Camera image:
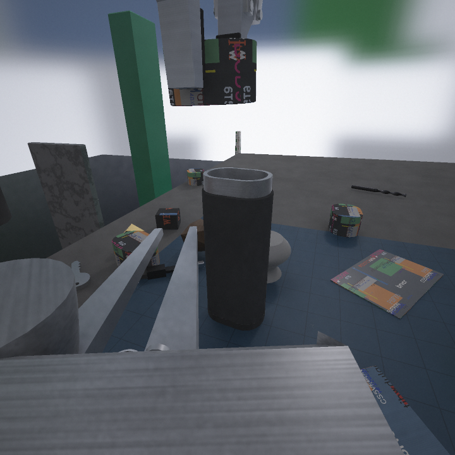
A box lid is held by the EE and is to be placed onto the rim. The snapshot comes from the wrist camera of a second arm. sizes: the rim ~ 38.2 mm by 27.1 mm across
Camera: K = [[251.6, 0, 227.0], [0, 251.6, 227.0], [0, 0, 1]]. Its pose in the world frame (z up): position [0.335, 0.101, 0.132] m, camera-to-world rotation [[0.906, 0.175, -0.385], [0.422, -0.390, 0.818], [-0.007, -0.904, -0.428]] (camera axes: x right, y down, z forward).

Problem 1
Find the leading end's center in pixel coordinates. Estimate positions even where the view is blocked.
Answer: [213, 103]
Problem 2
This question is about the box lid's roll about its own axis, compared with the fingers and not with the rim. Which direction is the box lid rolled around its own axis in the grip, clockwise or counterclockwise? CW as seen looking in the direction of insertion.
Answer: Counterclockwise
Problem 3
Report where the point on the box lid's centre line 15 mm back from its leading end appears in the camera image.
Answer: [211, 68]
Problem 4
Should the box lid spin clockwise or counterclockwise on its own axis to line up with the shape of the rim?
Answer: Clockwise
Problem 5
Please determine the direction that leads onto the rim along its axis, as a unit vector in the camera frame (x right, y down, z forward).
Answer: [0.01, 0.90, 0.43]
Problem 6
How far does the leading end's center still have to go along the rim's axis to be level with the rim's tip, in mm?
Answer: 34.8 mm
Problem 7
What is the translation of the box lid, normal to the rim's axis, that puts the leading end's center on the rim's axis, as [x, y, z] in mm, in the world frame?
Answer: [13.8, -0.3, 0.0]
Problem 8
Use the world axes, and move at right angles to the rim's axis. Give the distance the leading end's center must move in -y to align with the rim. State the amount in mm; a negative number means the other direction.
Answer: 0.3
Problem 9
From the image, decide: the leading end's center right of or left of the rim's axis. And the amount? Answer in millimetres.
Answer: 12.4 mm left
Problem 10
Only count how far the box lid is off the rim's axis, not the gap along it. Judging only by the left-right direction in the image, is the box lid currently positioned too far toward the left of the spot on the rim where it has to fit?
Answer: Yes
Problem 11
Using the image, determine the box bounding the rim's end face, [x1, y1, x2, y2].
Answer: [203, 167, 272, 181]
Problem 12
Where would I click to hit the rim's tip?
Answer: [237, 173]
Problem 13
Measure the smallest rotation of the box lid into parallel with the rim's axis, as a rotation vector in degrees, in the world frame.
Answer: [-4, 0, 0]
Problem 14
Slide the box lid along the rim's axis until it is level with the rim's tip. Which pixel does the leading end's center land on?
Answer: [215, 171]
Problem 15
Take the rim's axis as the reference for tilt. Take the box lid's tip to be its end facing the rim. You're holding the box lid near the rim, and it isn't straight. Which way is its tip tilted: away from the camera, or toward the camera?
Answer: away
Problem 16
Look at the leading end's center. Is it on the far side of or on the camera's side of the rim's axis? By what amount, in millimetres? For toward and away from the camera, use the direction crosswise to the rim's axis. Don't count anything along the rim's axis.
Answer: Can't tell exactly from this view: somewhere between 4.0 mm to the far side and 14.0 mm to the far side. A closer look or another angle would help.
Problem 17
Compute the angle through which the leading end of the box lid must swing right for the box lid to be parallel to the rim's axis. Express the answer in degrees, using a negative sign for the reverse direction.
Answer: -2
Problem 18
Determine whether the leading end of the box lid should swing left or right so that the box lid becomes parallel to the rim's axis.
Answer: Left
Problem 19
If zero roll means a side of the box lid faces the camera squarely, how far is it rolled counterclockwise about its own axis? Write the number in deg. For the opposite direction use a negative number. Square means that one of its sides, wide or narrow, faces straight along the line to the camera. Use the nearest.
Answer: -12
